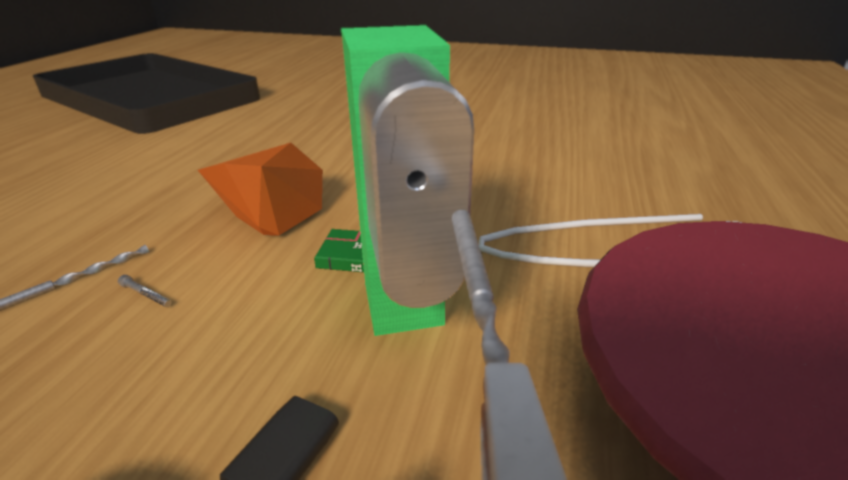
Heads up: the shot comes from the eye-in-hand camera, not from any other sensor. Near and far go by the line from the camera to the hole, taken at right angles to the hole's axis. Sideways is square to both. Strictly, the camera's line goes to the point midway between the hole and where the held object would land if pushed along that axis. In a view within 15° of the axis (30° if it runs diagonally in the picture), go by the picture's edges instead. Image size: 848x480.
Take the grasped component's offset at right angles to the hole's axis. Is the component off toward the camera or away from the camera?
away from the camera
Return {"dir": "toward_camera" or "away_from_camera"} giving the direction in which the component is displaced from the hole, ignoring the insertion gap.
{"dir": "away_from_camera"}
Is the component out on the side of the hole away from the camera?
Yes
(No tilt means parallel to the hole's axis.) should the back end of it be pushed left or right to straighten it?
right
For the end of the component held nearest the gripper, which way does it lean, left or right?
left
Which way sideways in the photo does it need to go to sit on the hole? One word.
left
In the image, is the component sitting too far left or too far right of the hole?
Right
